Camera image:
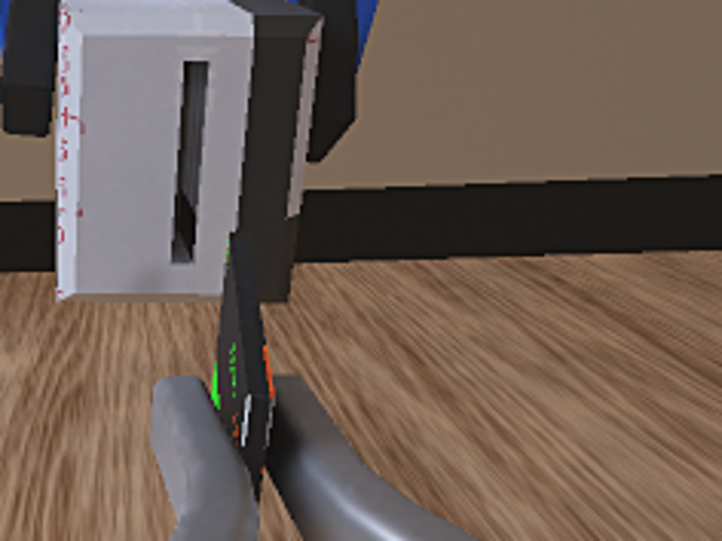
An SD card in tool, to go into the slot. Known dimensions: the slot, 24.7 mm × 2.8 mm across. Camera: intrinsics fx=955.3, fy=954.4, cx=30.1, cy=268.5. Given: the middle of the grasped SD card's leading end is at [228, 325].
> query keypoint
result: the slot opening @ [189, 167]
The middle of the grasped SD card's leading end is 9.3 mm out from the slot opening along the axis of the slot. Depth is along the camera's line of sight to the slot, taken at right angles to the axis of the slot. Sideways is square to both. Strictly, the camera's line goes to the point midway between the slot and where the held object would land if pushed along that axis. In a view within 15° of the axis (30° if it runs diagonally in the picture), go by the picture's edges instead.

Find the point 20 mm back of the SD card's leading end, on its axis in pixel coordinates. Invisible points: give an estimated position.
[237, 429]

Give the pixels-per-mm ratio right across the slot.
8.6

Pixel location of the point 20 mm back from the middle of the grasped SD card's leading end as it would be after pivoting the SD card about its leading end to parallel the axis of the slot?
[267, 414]

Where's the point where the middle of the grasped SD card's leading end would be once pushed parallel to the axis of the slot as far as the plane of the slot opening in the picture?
[213, 294]

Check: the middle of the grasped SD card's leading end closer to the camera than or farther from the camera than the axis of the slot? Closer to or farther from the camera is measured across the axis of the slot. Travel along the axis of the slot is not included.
farther

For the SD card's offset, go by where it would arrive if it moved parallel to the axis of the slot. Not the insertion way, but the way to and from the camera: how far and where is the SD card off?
16 mm too far from the camera

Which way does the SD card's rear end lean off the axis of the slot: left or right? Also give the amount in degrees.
left, 9°

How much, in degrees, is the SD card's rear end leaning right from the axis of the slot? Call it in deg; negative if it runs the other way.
-9
